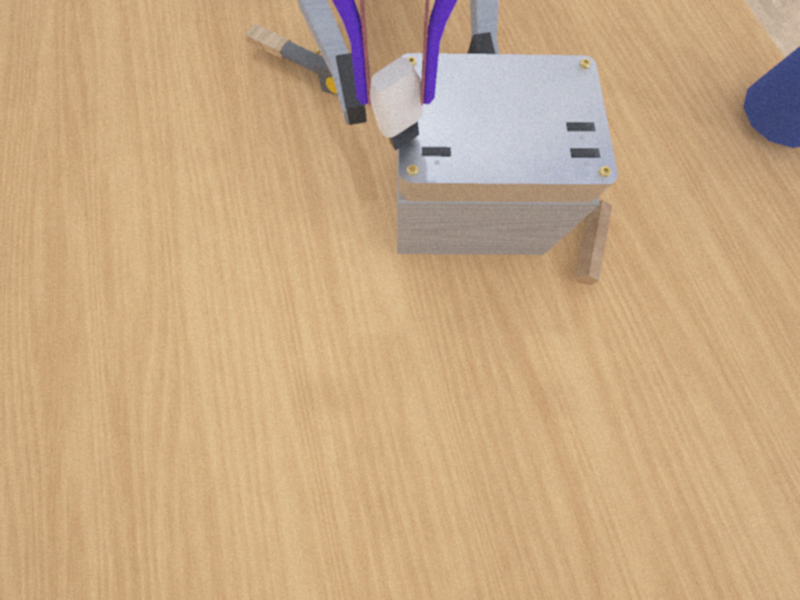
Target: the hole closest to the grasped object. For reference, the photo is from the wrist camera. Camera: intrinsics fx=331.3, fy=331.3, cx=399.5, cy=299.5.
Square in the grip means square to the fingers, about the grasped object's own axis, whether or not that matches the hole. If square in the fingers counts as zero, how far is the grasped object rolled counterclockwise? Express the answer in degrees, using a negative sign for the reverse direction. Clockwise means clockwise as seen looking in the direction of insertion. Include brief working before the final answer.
Across its tip, its midline runs from (392, 147) to (417, 130)
Square in the fingers, that would run from (390, 140) to (419, 137)
So it's rolled about 31° counterclockwise
Answer: 31

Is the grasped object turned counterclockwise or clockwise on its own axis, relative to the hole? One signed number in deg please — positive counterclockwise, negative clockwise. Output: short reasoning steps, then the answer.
Across its tip, its midline runs from (392, 147) to (417, 130)
Matched to the hole, that would run from (390, 140) to (419, 137)
So it's rolled about 31° counterclockwise
Answer: 31

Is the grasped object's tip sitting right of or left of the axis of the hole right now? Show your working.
Tip at (404, 139), hole at (436, 151)
Gap along the axis ≈ 1.3 mm
Pushed straight in, it lands at (404, 141)
Its miss has a component of 32.5 px left
Scale that way ≈ 2.41 px/mm
Offset = 32.5 / 2.41 = 13.5 mm
Answer: left

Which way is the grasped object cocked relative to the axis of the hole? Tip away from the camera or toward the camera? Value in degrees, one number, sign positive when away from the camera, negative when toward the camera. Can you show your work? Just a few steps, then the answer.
Tip at (404, 139)
30 mm back along its center line: (393, 83)
If it were straight, that would be at (407, 72)
The difference has a component of 10.9 px toward the camera
At about 2.45 px/mm, that's 10.9 / 2.45 = 4.4 mm
Its tail end leans asin(4.4 / 30) = 8° that way, so its tip points away from the camera
Answer: 8

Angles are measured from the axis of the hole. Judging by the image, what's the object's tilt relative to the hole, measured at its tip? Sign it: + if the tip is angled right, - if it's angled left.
8°

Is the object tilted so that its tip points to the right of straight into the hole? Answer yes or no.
yes

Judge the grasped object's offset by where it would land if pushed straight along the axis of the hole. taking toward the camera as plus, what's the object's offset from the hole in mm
-3.6 mm

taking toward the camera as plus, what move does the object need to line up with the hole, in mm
+3.6 mm
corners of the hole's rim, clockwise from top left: (421, 146), (451, 146), (451, 156), (421, 156)
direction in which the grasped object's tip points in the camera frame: [0.13, 0.12, 0.98]
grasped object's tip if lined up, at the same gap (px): (436, 149)
